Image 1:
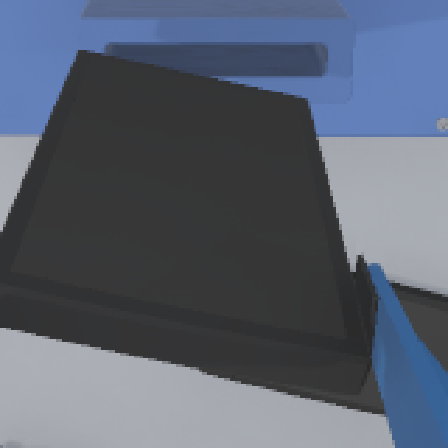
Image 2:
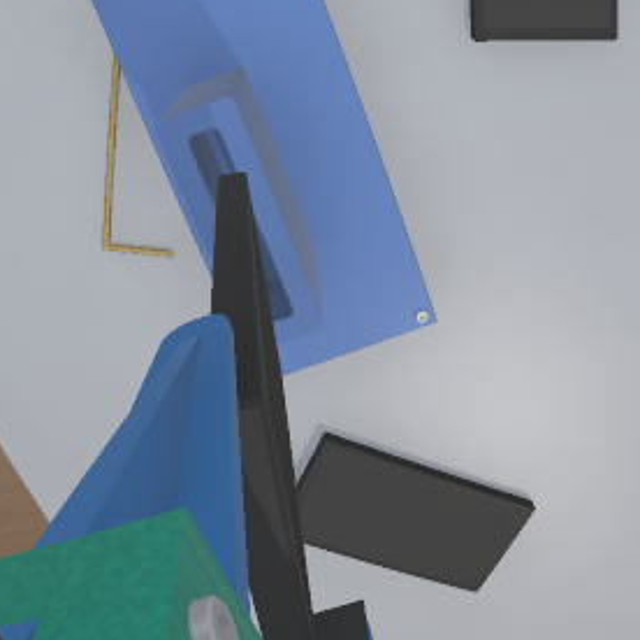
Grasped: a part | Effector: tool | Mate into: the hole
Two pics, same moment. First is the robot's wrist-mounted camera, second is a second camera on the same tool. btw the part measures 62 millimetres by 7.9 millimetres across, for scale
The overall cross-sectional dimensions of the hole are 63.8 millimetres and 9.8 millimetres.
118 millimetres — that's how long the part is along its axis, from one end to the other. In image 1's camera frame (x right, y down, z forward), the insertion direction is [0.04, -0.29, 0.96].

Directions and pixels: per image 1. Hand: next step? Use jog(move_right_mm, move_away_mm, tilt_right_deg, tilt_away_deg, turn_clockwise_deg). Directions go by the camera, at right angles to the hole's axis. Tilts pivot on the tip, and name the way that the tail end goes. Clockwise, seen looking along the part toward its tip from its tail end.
jog(7.5, 0.1, 2, -3, -12)

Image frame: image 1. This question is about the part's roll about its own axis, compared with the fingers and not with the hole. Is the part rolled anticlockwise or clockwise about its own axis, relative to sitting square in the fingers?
Clockwise
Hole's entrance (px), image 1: [216, 60]
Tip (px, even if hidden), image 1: [191, 86]
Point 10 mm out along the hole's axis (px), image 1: [217, 70]
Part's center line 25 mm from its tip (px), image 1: [189, 121]
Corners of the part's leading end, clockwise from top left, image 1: [80, 51], [305, 100], [299, 121], [76, 73]
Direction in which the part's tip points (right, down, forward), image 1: [0.07, -0.34, 0.94]
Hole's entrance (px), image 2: [242, 230]
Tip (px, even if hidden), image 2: [250, 279]
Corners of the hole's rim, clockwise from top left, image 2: [186, 139], [217, 127], [294, 315], [265, 325]
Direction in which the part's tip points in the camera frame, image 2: [-0.07, -0.38, 0.92]
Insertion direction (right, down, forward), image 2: [-0.01, -0.37, 0.93]
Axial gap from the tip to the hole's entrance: 23.8 mm
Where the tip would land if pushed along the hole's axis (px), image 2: [253, 251]
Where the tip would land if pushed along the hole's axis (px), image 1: [190, 62]

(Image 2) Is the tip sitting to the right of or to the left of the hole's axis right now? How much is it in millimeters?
Right, 4.1 mm

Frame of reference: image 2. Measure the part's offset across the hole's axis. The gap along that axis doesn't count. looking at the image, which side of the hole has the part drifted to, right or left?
right

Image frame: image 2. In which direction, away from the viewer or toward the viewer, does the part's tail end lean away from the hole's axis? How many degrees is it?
0°
